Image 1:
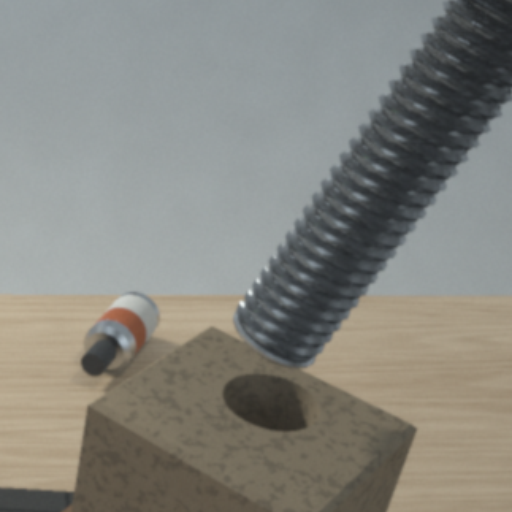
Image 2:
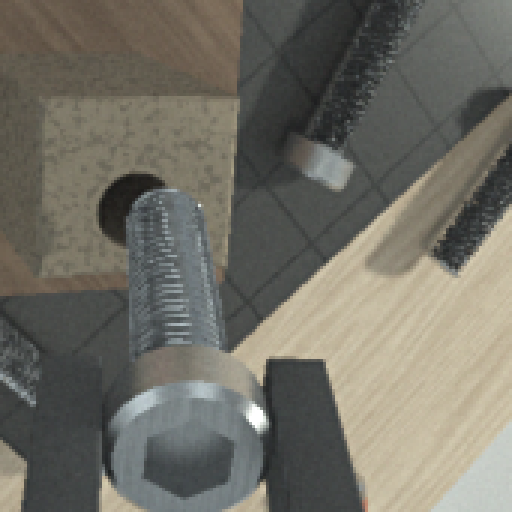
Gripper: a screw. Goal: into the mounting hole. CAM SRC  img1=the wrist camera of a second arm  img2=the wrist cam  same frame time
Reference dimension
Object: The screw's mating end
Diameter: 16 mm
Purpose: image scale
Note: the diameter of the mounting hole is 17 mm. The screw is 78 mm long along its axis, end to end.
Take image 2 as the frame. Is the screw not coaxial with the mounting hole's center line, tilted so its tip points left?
no
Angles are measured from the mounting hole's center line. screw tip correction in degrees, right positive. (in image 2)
-16
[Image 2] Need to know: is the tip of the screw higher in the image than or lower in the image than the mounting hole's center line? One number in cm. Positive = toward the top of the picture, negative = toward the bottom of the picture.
0.10
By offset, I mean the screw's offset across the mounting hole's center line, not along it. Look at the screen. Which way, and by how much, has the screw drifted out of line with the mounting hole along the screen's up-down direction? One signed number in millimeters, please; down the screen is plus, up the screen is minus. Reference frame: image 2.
-1.0 mm
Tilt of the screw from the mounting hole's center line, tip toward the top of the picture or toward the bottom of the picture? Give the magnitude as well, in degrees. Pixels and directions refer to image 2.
9° up
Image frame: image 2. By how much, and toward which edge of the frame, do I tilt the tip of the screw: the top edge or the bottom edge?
9° toward the bottom edge
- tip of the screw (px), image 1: (271, 339)
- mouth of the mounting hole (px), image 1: (270, 401)
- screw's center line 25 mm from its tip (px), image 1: (356, 221)
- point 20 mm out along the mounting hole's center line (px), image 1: (297, 304)
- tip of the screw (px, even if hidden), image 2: (165, 221)
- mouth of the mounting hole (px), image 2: (135, 210)
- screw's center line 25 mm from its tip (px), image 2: (171, 281)
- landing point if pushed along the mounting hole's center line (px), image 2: (146, 205)
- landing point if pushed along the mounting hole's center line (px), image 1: (256, 398)
